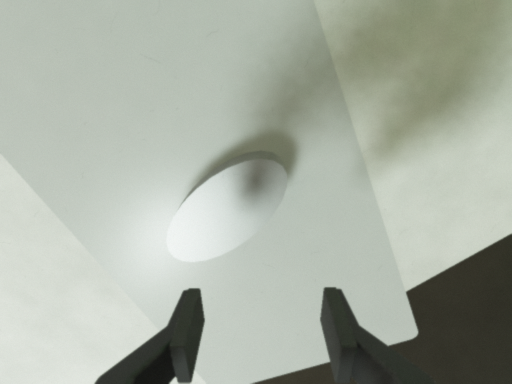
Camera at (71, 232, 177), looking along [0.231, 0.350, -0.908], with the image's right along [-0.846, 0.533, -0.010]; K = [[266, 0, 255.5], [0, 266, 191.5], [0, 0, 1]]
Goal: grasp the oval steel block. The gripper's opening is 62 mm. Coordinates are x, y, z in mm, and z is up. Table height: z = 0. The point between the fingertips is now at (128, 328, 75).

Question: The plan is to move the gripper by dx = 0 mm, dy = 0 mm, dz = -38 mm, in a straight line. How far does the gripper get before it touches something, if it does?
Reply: All the way
